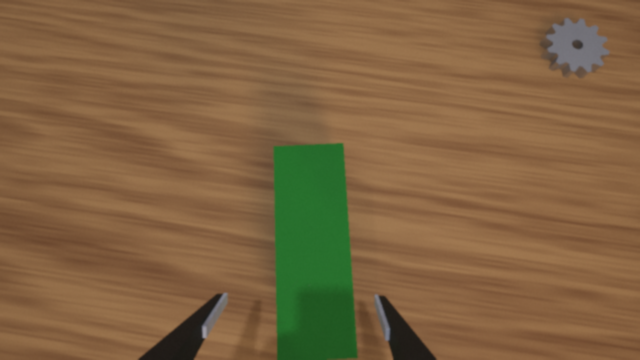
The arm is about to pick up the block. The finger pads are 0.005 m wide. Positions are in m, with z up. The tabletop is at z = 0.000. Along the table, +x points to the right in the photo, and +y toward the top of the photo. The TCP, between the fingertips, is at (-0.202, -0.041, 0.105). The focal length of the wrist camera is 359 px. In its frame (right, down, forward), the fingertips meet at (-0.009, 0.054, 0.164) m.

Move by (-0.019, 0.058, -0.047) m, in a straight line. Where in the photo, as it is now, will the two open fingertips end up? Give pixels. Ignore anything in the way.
(223, 193) and (330, 194)

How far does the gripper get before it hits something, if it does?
About 0.070 m
